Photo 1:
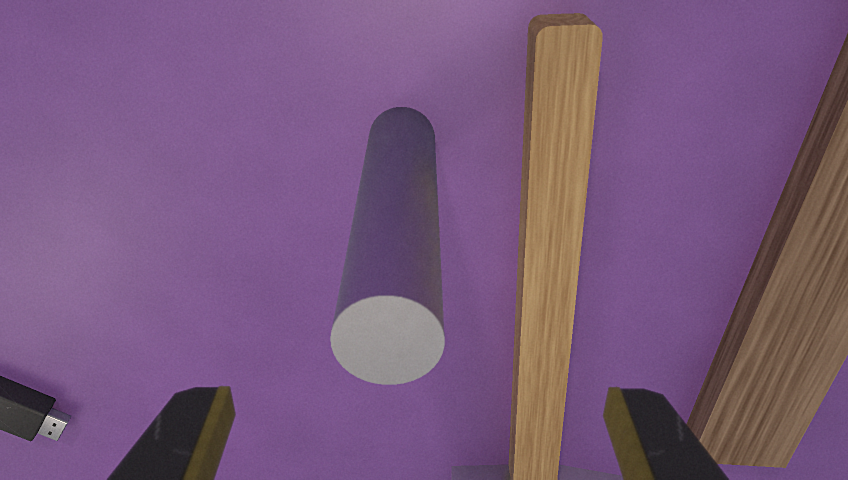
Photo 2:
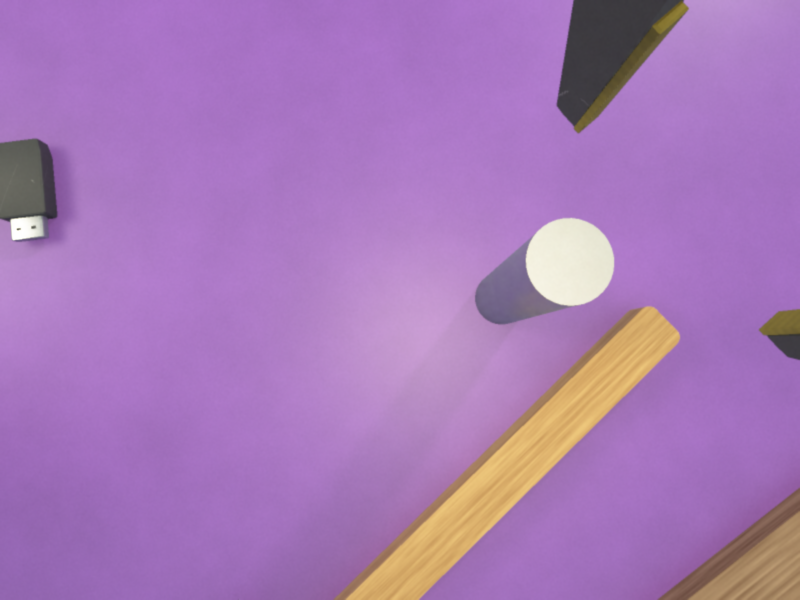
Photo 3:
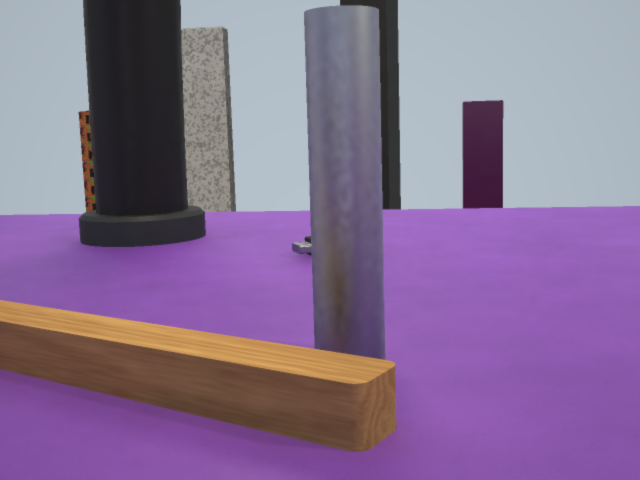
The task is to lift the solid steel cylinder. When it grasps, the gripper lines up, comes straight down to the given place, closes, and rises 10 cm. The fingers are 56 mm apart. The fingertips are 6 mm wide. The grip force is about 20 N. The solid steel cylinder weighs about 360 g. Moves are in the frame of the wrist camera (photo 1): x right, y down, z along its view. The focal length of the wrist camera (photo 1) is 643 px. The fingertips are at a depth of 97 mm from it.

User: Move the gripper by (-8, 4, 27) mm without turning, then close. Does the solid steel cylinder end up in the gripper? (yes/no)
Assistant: no
